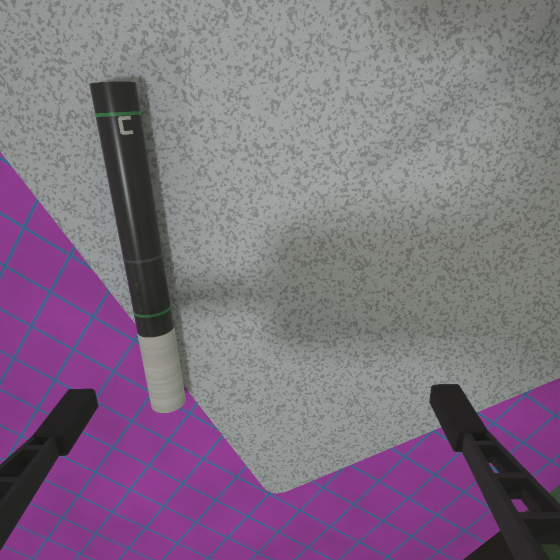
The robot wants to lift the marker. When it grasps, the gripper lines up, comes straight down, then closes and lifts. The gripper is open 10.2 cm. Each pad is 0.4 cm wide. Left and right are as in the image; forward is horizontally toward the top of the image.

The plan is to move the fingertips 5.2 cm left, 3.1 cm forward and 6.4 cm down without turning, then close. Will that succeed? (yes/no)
yes
